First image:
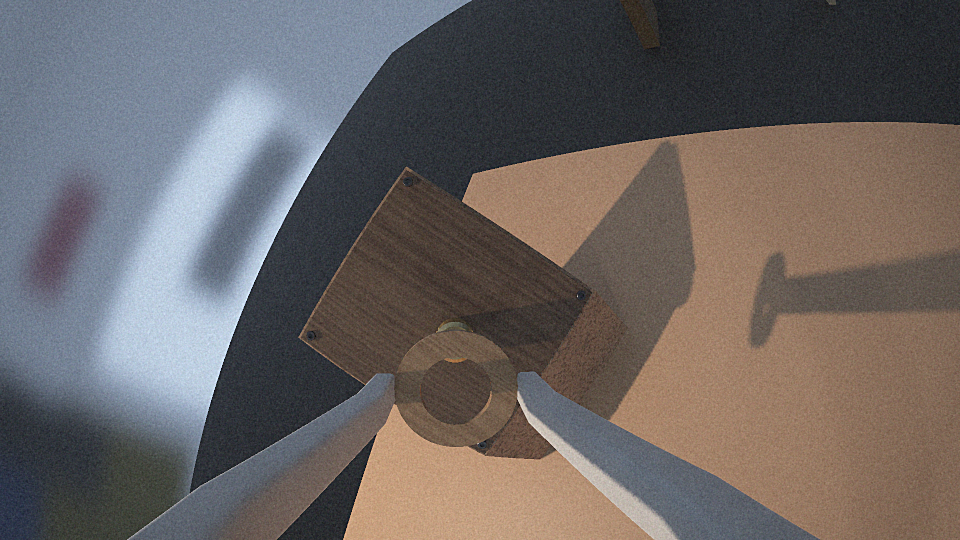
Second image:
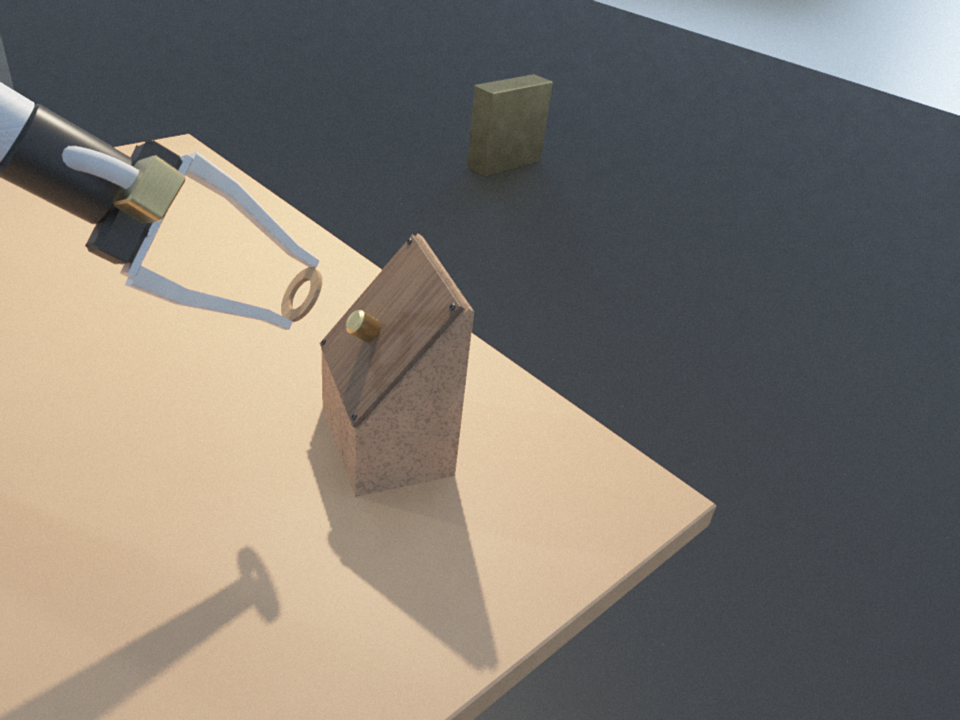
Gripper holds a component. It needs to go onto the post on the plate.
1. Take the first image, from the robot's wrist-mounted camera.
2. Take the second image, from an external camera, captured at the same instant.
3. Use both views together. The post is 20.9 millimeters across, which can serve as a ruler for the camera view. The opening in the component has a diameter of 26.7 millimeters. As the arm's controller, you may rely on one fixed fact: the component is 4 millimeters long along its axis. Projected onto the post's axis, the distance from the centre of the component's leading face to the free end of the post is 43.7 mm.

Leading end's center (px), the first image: (455, 388)
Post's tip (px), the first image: (455, 343)
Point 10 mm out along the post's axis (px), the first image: (455, 346)
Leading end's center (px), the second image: (303, 295)
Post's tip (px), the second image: (353, 320)
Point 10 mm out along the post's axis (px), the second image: (343, 314)
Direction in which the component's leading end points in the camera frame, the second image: [0.65, 0.39, 0.65]
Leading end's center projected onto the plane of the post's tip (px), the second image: (346, 319)
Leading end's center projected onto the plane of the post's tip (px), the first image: (455, 363)
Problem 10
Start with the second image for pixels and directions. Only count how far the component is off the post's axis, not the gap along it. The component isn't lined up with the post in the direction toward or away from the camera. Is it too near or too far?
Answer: Too far
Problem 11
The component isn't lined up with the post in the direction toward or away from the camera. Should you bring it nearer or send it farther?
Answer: Nearer
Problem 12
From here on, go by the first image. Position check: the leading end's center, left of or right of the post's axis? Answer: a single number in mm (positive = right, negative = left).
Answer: 0.2
